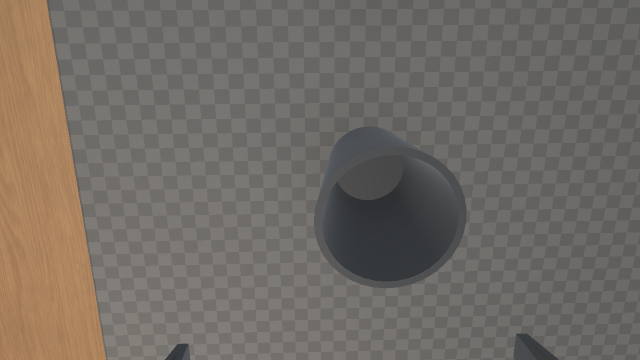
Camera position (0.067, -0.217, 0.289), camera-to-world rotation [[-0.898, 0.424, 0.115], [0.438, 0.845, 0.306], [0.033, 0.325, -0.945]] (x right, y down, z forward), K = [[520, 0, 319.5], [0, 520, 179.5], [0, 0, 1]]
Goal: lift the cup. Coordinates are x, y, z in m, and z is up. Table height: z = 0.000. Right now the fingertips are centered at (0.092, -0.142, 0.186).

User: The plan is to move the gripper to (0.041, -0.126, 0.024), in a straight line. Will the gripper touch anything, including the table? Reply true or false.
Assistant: true
